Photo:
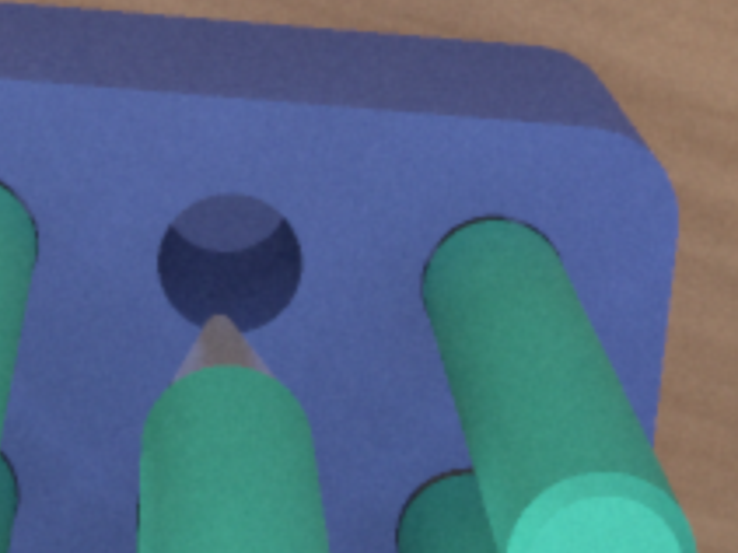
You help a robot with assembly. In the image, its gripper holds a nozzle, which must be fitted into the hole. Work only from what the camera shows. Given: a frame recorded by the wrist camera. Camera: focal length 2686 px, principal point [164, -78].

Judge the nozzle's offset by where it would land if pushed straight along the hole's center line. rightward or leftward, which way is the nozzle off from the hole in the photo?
leftward
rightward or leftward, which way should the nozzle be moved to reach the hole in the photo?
rightward
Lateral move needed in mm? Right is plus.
1 mm
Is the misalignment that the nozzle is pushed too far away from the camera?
Yes
